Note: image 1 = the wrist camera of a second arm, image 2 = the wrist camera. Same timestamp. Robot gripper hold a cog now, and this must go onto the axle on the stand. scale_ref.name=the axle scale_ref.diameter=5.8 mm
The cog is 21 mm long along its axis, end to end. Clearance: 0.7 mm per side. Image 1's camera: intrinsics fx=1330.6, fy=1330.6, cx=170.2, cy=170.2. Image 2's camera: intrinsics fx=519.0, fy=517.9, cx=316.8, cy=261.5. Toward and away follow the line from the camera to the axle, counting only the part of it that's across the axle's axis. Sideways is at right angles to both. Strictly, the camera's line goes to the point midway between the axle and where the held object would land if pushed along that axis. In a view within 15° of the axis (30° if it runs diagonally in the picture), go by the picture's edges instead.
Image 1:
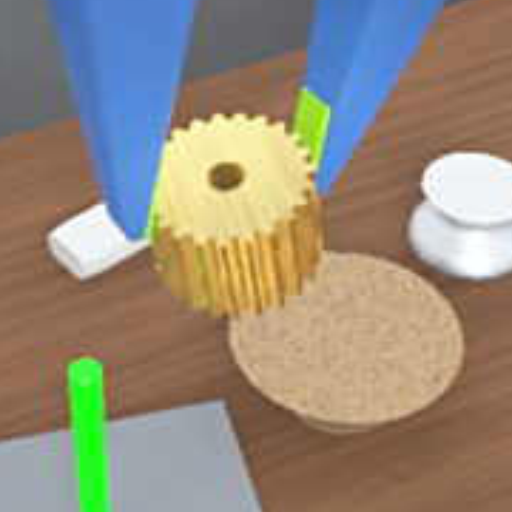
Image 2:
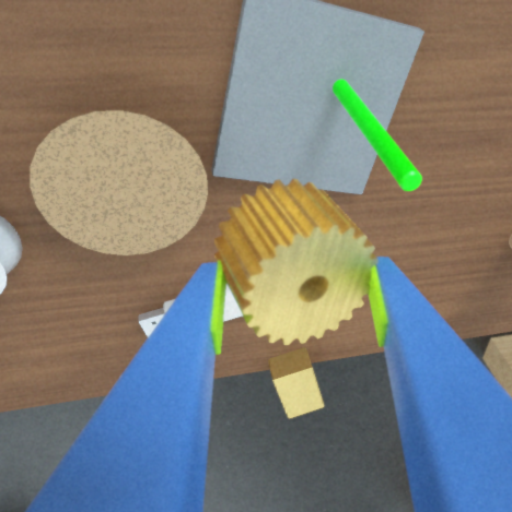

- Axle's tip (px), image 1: (84, 369)
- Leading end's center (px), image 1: (239, 251)
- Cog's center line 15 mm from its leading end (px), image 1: (229, 198)
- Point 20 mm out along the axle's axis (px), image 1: (79, 288)
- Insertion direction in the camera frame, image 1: [0.01, 0.77, 0.64]
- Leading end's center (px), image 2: (278, 237)
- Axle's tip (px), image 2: (411, 182)
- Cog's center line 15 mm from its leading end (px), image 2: (302, 273)
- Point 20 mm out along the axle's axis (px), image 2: (445, 227)
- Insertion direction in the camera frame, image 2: [-0.25, -0.62, 0.74]
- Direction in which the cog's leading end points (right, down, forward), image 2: [-0.42, -0.56, 0.71]
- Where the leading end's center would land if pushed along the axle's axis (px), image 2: (273, 223)
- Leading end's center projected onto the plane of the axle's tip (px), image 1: (238, 274)
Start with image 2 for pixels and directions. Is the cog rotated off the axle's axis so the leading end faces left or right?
Left
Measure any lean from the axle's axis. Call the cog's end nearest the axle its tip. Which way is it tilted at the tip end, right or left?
left
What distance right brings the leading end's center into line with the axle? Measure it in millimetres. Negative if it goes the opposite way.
36
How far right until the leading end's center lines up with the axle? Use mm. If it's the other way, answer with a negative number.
36
